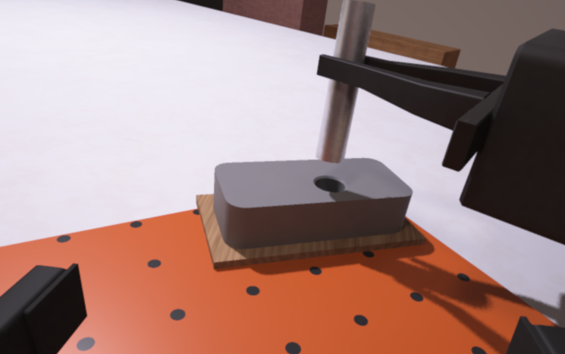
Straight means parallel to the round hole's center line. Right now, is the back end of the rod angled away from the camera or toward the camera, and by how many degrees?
Away from the camera, 9 degrees

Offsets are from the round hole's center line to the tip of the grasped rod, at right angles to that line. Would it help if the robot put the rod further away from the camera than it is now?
Yes

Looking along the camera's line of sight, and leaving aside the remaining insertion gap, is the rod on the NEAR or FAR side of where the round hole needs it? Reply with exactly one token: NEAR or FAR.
NEAR

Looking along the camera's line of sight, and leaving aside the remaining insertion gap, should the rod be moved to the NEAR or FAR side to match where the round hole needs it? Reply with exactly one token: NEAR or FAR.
FAR

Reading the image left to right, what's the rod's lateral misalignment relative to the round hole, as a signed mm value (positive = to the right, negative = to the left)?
-3.1 mm

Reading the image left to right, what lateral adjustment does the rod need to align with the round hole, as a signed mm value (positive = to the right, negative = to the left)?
+3.1 mm
